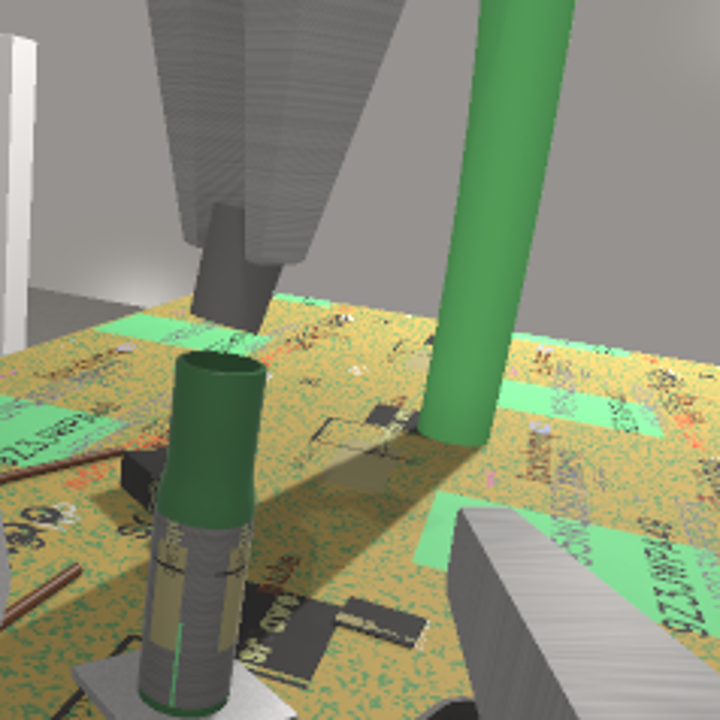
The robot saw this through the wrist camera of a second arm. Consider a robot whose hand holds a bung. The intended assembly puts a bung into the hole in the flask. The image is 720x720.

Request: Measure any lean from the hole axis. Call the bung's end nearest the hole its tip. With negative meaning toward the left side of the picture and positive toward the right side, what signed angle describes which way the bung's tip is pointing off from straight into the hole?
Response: -10°
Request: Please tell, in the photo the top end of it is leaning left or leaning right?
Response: right
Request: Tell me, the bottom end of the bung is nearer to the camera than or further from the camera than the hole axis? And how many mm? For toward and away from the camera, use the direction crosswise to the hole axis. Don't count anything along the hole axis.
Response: Unclear from this view: somewhere between 8 mm nearer and 11 mm further. I'd look again from closer, or from another side.
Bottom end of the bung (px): (223, 323)
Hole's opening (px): (222, 361)
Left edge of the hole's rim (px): (182, 357)
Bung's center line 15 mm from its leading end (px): (237, 277)
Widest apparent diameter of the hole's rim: 81 px
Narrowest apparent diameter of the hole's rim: 19 px
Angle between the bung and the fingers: 14°
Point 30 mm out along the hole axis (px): (233, 269)
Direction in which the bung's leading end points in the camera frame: [-0.28, 0.93, 0.23]
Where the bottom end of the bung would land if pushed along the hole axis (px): (219, 361)
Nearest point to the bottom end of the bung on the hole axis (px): (226, 323)
